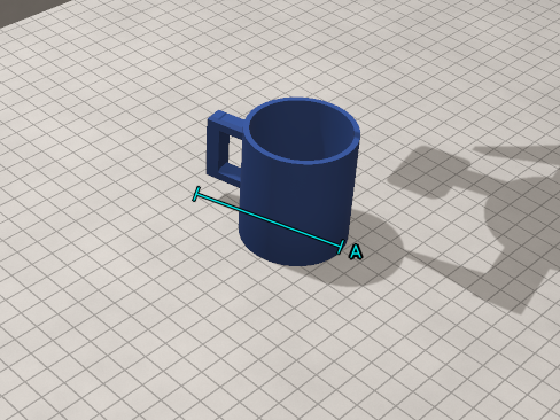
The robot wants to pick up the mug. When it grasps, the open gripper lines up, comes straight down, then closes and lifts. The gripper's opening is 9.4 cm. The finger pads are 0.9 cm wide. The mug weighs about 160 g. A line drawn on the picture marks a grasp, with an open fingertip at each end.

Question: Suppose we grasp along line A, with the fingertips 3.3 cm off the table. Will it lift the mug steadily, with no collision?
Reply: No.
